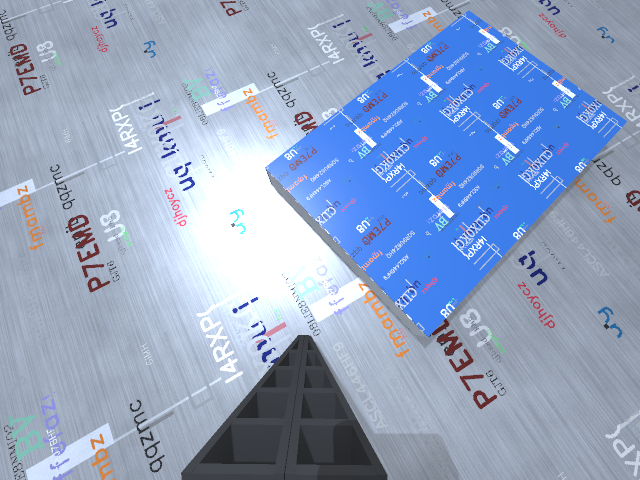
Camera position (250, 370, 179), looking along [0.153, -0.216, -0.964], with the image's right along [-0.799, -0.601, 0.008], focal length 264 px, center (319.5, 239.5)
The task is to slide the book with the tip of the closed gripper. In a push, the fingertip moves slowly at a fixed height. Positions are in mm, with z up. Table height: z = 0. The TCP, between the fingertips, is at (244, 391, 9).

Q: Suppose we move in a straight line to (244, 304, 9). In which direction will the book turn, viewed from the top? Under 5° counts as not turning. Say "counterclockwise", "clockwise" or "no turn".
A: no turn
